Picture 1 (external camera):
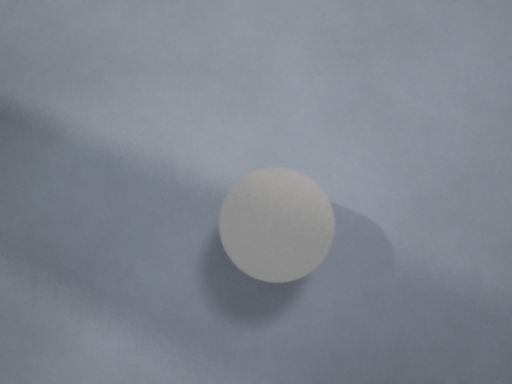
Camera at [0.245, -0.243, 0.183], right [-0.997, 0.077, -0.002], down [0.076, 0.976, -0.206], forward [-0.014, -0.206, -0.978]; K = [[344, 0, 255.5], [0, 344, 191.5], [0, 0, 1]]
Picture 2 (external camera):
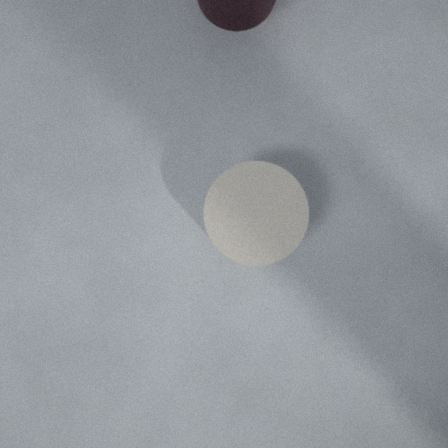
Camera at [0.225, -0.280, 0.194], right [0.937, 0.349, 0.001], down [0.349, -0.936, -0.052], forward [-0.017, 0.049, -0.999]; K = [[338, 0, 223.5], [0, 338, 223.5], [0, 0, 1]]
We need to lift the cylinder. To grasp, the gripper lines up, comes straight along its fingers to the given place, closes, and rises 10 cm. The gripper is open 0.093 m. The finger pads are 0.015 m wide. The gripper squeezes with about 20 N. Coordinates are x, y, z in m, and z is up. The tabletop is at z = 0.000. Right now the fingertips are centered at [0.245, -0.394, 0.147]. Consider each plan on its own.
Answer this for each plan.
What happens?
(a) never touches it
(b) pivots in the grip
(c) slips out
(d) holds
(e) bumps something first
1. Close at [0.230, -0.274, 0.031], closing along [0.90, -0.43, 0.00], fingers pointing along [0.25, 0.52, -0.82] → c
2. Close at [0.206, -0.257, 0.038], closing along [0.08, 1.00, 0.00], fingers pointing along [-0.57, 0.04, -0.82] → a
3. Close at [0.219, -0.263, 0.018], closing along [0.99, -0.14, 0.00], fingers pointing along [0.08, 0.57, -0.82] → d
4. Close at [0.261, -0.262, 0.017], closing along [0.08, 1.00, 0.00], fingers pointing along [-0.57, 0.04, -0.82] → c
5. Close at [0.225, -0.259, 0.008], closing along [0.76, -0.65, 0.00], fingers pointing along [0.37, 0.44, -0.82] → d
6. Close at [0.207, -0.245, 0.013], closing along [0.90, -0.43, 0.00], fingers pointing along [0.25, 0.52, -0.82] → e
